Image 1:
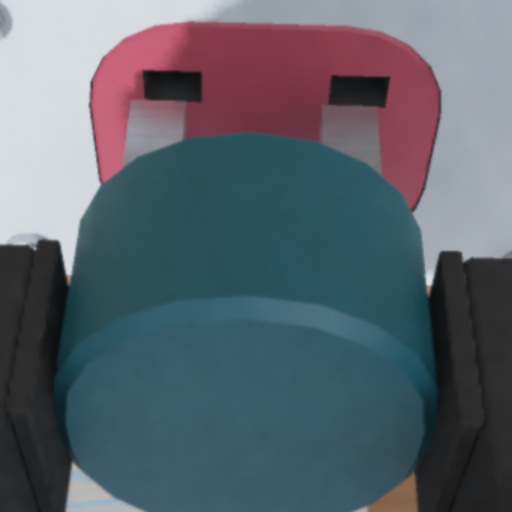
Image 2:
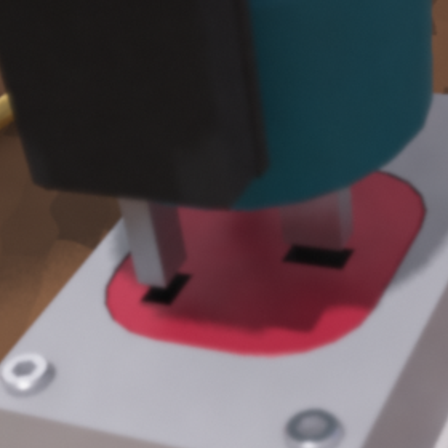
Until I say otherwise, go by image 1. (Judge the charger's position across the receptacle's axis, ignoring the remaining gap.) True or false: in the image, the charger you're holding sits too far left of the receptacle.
True
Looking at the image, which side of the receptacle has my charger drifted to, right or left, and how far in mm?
Left, 1 mm
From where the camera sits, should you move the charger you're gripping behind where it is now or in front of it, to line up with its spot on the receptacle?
In front
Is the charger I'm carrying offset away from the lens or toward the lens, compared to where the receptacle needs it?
It's offset away from the lens.
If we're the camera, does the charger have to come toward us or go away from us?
toward us
